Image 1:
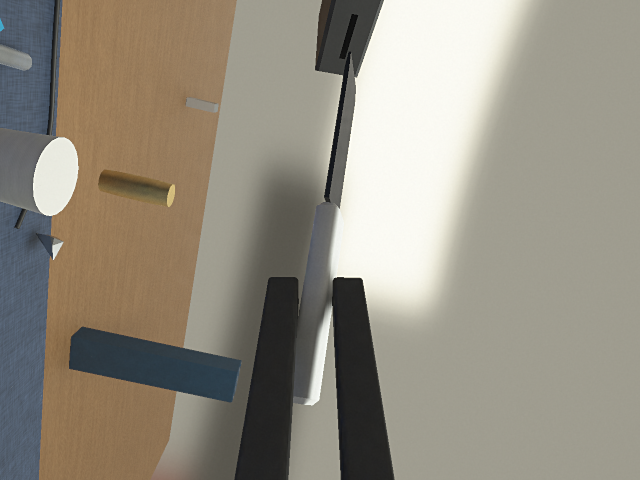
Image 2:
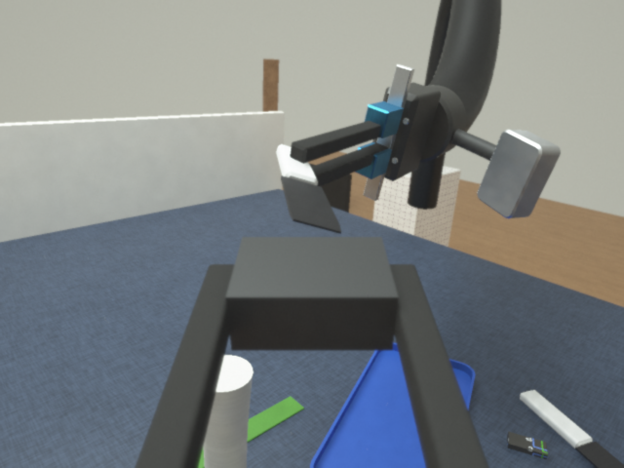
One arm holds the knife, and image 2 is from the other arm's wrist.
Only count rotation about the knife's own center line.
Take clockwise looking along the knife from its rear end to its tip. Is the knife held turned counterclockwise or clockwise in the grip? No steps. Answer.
counterclockwise

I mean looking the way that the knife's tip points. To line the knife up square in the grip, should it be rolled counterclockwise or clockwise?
clockwise

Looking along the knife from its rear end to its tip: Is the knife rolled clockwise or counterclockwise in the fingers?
counterclockwise
